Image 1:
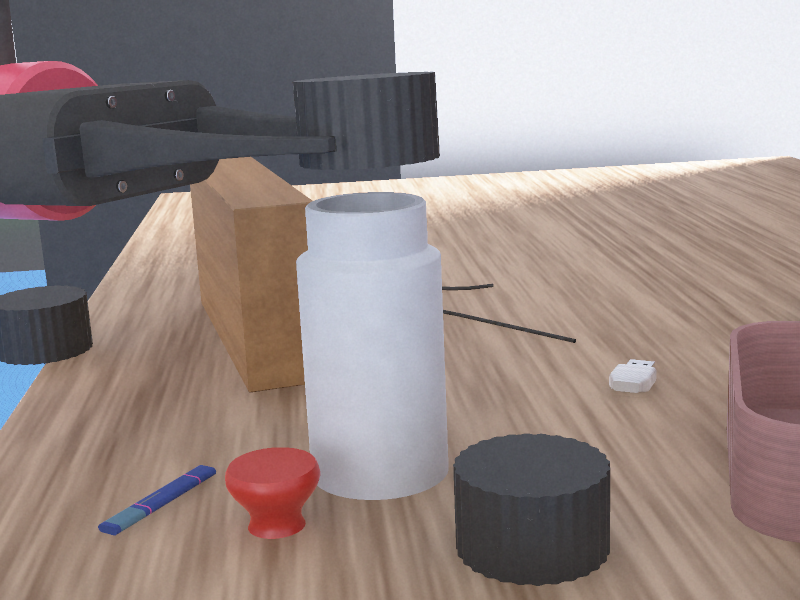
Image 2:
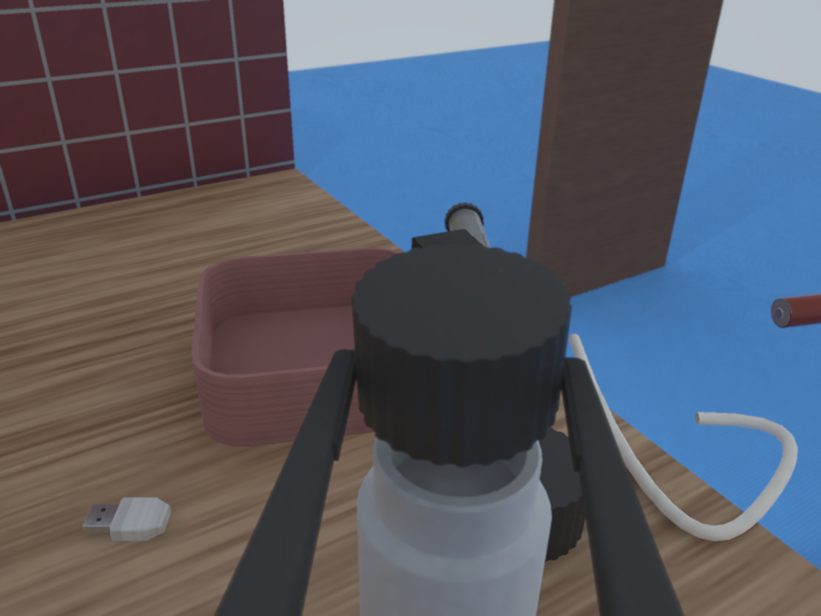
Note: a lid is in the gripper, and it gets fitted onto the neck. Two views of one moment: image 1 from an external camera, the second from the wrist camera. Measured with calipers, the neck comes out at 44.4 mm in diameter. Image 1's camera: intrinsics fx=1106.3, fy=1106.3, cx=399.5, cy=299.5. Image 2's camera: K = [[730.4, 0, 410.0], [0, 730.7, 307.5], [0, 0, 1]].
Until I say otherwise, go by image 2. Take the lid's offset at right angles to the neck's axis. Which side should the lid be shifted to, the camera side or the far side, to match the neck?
The camera side, 2 mm.

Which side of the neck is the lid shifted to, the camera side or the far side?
The far side, 2 mm.

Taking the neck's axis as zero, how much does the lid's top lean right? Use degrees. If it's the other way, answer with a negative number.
-1

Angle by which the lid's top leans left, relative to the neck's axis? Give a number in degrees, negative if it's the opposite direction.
1

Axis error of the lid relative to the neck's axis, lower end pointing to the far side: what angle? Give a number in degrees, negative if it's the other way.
2

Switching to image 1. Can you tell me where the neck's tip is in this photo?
[365, 202]

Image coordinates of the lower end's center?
[369, 160]

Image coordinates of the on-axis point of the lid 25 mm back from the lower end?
[364, 90]

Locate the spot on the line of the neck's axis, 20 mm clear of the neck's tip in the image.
[362, 147]

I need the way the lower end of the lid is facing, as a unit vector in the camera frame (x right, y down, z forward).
[0.07, 0.97, 0.23]

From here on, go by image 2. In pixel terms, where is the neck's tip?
[457, 446]

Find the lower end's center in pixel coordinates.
[457, 394]

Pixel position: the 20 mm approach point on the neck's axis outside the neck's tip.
[461, 385]

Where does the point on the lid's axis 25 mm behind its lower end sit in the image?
[460, 312]

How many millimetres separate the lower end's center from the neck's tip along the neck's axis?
15 mm

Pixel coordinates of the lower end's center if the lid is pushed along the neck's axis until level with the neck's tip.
[454, 440]

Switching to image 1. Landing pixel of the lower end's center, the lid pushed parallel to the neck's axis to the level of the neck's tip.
[372, 202]

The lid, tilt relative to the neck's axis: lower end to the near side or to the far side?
Near side

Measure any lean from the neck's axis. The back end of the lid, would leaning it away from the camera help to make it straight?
No
